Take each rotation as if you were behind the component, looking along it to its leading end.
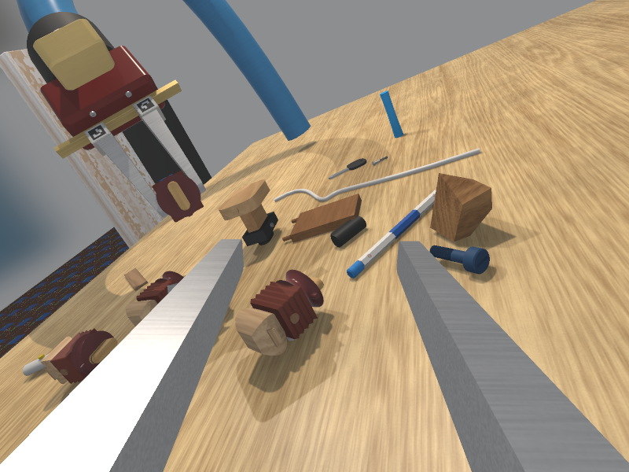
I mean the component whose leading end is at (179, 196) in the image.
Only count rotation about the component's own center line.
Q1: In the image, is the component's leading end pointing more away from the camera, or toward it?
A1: Toward

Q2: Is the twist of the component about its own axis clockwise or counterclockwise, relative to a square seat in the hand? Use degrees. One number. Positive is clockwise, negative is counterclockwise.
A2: -4
